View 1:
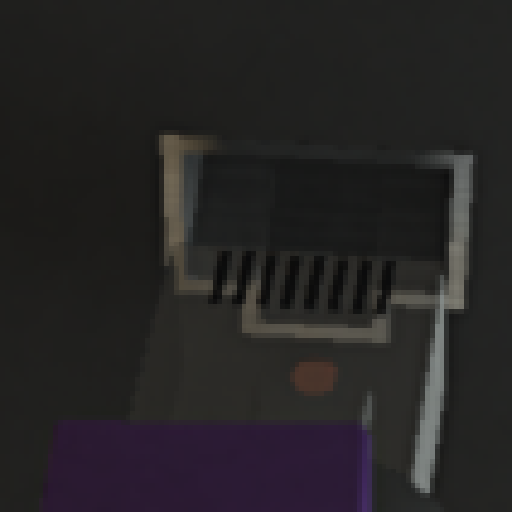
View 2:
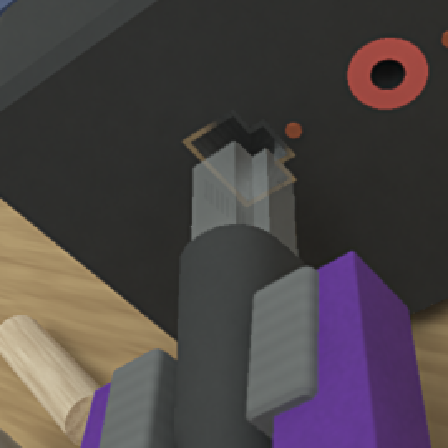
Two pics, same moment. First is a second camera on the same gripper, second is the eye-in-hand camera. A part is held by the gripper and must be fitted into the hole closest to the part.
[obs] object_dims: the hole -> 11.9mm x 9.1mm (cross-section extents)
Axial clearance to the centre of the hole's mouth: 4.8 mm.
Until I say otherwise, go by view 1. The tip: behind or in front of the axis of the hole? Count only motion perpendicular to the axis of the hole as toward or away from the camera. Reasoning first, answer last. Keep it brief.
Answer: View 1: tip at (312, 311), hole at (316, 223)
View 2: tip at (244, 180), hole at (240, 160)
Let g be the gap along the axis, d the offset away from view 1's camera, and s the offset to the right in view 1
s ≈ 0.2 mm
In view 1 it looks 3.7 mm out along the axis: 0.6 g + 0.8 d = 3.7
In view 2 it looks 2.4 mm out along the axis: 0.62 g - 0.46 d - 0.63 s = 2.4
Solving: g = 4.8 mm, d = 1.0 mm
Final answer: Behind

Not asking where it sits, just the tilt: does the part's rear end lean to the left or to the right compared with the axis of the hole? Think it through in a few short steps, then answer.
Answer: Tip at (312, 311)
10 mm back along its center line: (281, 466)
If it were straight, that would be at (296, 466)
The difference has a component of 14.9 px to the left
At about 24.47 px/mm, that's 14.9 / 24.47 = 0.6 mm
Its rear end leans asin(0.6 / 10) = 3° that way, so its tip points to the right
Final answer: Left

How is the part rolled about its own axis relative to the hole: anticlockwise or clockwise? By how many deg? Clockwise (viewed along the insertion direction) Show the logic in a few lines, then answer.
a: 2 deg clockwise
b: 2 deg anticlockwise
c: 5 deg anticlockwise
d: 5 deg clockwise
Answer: Across its tip, its midline runs from (179, 302) to (445, 319)
Matched to the hole, that would run from (179, 297) to (445, 324)
So it's rolled about 2° anticlockwise
Final answer: b
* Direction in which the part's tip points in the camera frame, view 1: [0.09, -0.77, 0.63]
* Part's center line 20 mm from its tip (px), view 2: (247, 301)
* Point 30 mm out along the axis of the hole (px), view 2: (231, 335)
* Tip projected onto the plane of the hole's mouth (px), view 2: (246, 156)
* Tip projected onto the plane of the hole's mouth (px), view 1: (319, 242)
